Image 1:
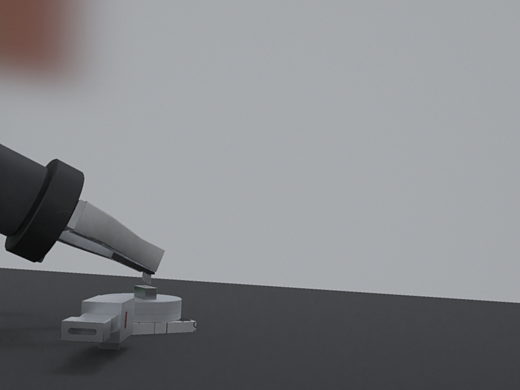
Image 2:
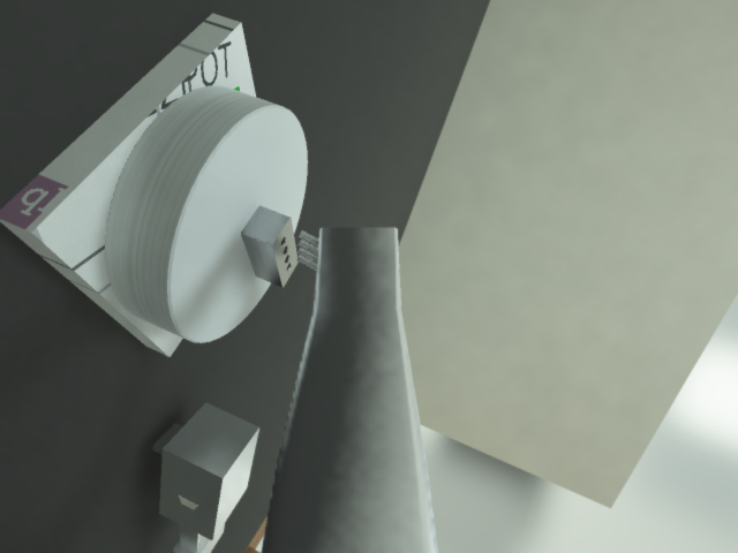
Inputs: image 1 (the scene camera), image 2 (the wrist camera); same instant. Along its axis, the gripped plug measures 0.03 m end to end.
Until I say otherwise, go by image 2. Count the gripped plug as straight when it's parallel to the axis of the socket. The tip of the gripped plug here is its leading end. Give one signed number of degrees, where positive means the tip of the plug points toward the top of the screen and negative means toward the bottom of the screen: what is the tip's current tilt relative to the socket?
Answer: 6
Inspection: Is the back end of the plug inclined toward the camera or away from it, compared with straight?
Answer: The back end is inclined 6° away from the camera.
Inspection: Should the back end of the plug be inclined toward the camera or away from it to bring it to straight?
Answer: The back end should be inclined 6° toward the camera.
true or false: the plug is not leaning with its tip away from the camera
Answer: true
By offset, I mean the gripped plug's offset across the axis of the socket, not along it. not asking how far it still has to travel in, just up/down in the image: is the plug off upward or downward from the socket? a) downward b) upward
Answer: b
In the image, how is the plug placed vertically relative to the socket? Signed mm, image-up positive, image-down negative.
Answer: +4 mm
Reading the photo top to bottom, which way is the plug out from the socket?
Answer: Toward the top
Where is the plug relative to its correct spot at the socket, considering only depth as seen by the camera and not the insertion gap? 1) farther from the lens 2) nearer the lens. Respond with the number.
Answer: 2
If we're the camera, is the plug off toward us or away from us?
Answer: toward us
